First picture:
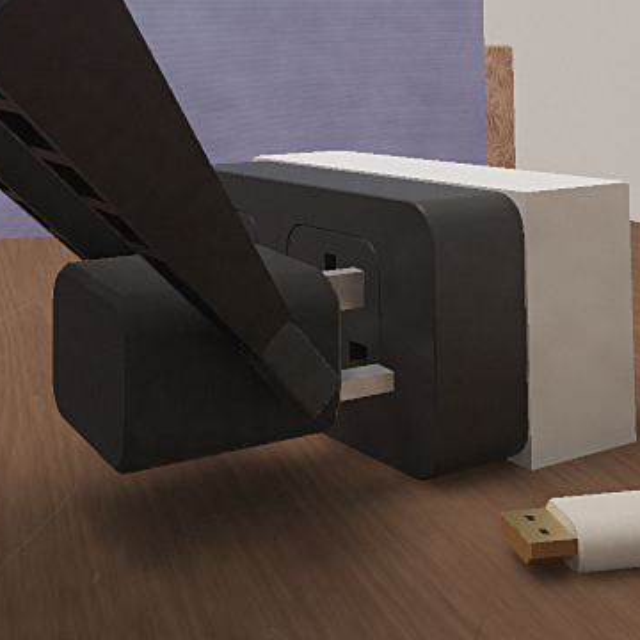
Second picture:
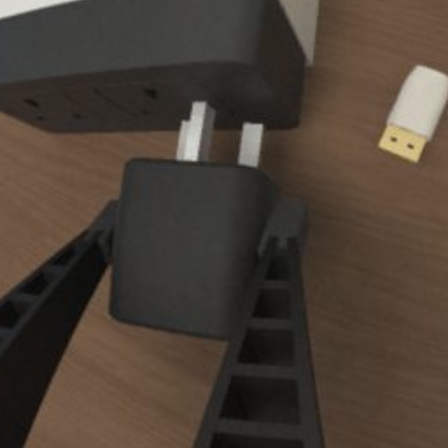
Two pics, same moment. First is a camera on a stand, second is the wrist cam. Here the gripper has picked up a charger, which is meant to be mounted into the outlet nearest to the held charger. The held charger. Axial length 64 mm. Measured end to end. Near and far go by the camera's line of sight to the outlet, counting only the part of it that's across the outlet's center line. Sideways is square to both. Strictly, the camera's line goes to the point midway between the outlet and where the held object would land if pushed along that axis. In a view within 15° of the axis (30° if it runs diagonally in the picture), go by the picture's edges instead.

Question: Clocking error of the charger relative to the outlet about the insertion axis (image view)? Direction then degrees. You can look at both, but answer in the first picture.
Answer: CW 3.1 deg
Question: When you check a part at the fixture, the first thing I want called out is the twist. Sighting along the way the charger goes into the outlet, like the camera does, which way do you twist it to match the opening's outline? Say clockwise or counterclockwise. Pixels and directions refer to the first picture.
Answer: counterclockwise
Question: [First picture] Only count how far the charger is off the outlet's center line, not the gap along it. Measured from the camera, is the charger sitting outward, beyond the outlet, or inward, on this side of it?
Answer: Inward
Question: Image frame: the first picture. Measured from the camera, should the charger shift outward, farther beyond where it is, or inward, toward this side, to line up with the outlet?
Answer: Outward
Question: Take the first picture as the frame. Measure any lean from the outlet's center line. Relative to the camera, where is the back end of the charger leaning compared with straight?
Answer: Away from the camera
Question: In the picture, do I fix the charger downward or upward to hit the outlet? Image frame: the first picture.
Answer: Fix it upward in the picture.
